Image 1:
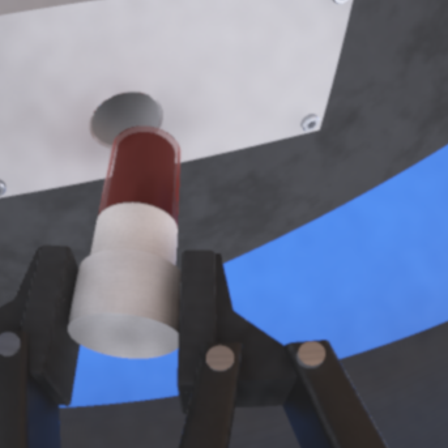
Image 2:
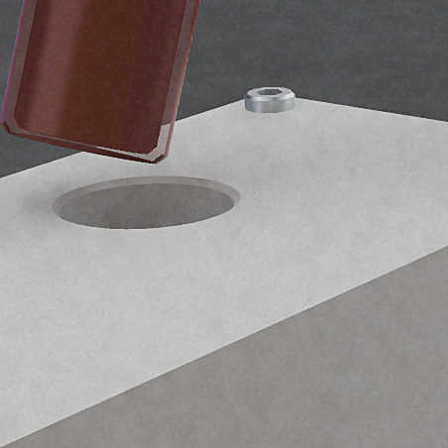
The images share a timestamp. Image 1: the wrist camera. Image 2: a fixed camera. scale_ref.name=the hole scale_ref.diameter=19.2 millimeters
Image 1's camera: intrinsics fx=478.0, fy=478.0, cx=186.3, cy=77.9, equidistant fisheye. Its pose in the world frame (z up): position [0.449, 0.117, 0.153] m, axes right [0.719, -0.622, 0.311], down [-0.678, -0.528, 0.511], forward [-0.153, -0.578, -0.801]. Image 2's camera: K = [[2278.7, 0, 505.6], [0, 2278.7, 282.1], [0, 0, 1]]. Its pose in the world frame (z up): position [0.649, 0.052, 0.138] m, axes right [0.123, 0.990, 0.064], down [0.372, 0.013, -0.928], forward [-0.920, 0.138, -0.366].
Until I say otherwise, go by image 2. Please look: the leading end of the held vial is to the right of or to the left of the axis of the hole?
left
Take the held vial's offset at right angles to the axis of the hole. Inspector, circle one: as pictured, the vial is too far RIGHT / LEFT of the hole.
Left
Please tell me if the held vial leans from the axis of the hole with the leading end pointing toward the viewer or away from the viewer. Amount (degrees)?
toward, 13°
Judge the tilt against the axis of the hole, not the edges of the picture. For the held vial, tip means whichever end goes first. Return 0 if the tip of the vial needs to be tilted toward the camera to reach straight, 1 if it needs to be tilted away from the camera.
1
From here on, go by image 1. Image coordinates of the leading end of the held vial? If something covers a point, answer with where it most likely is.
(146, 149)
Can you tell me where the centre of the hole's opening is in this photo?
(126, 122)
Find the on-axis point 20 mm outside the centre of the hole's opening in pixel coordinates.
(145, 176)
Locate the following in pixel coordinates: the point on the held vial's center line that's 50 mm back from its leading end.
(126, 319)
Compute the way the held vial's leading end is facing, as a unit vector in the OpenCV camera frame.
[0.02, -0.57, 0.82]
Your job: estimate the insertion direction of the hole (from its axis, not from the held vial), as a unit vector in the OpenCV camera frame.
[-0.31, -0.59, 0.75]
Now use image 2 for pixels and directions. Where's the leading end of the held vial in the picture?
(82, 147)
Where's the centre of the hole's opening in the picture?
(146, 201)
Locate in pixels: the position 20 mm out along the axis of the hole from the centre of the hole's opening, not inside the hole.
(134, 22)
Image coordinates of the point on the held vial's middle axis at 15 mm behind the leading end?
(109, 12)
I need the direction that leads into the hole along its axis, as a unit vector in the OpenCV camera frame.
[0.01, 0.95, 0.32]
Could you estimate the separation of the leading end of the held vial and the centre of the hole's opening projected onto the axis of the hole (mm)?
6 mm
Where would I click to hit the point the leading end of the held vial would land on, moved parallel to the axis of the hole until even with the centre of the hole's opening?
(86, 202)
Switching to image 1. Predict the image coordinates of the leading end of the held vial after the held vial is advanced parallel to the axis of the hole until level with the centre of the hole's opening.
(141, 133)
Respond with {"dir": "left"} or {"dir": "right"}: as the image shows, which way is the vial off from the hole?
{"dir": "right"}
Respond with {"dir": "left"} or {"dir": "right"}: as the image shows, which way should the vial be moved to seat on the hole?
{"dir": "left"}
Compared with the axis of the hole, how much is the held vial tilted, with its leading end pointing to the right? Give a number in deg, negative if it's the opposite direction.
19
